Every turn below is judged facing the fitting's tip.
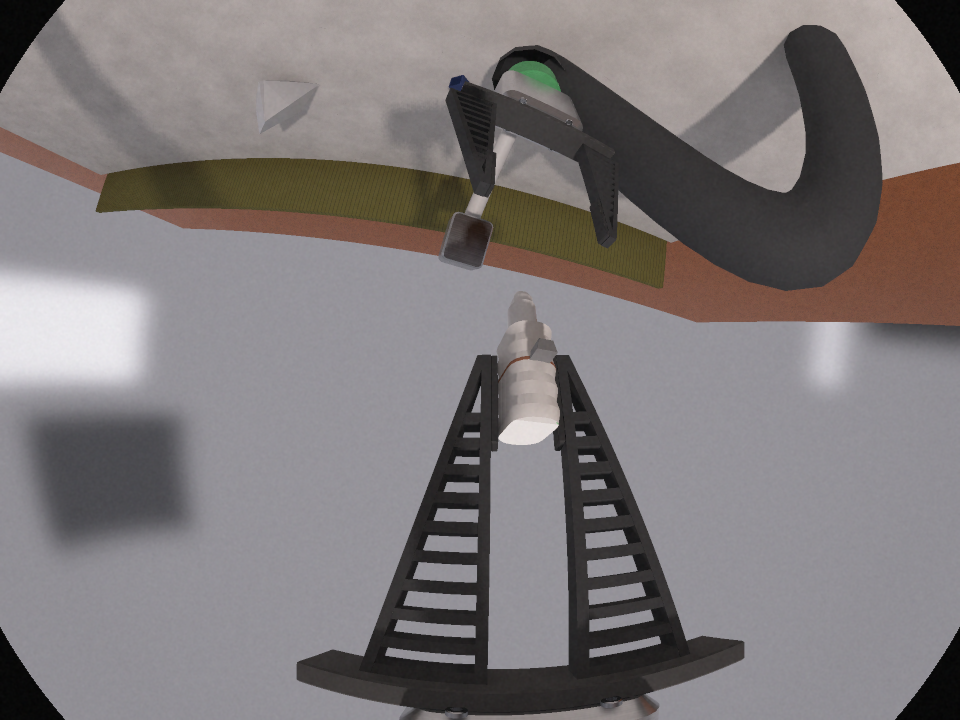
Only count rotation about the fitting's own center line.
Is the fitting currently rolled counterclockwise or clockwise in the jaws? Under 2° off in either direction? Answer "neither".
Counterclockwise
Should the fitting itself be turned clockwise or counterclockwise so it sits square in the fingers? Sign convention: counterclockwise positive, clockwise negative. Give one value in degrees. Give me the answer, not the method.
-16
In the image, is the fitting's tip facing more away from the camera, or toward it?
Away
